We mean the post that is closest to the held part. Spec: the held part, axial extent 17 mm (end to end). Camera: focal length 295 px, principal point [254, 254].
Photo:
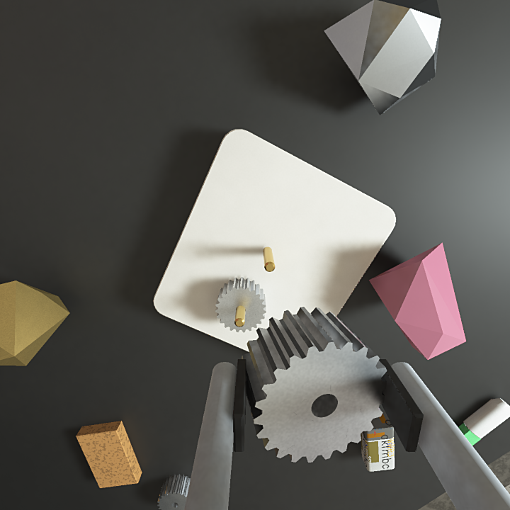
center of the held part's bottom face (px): [298, 360]
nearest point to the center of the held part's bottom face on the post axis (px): [284, 367]
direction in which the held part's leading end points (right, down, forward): [-0.22, -0.28, 0.94]
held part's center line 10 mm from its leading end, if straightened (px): [304, 385]
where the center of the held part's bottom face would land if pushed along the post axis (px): [276, 263]
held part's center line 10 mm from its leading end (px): [312, 384]
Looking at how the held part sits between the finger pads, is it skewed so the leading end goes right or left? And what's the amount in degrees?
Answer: 12° left
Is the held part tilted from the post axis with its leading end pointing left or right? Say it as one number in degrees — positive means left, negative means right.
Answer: 12
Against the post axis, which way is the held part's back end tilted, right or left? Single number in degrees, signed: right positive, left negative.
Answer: 12
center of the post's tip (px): [269, 267]
